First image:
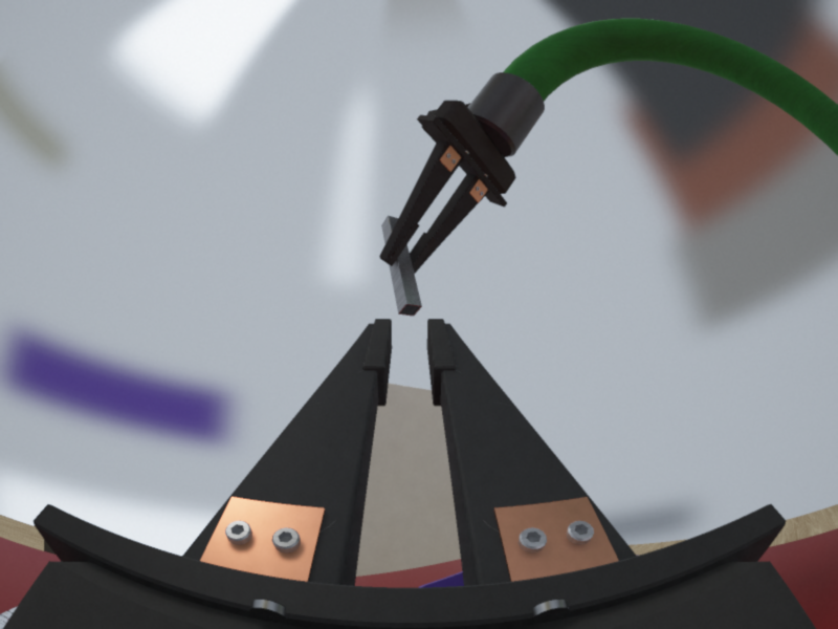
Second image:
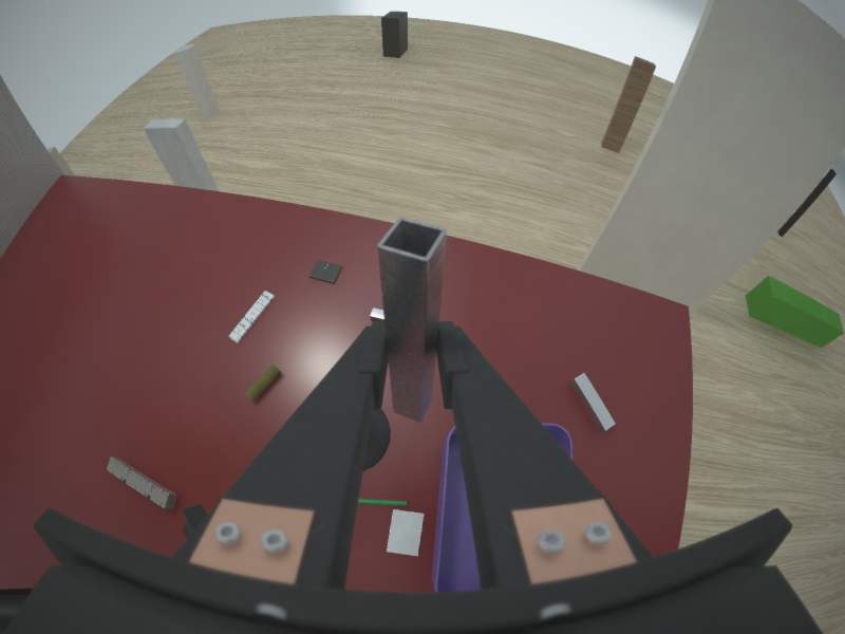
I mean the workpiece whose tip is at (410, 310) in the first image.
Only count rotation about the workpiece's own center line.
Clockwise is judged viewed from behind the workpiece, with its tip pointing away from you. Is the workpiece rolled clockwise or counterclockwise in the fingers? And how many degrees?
24° clockwise

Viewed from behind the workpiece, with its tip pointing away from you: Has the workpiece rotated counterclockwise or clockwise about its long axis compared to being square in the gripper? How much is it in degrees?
24° clockwise

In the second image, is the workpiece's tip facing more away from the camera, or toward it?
Away

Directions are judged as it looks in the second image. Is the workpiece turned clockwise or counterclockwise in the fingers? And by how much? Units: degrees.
24° clockwise
